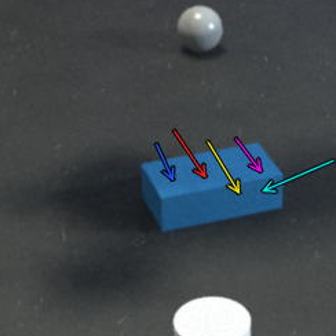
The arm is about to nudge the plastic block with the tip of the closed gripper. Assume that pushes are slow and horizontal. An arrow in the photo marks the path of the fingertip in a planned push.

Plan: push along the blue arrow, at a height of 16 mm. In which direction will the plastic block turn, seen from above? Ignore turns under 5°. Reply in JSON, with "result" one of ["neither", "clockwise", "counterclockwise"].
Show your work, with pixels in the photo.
The push goes from (156, 144) to (172, 179).
In the photo, it goes mostly down.
The center of mass is at (211, 185). Projected to the push's height, it's at (211, 178).
The push's line passes left of the center of mass.
Pushing down, left of the center of mass, turns it counterclockwise.
Answer: {"result": "counterclockwise"}
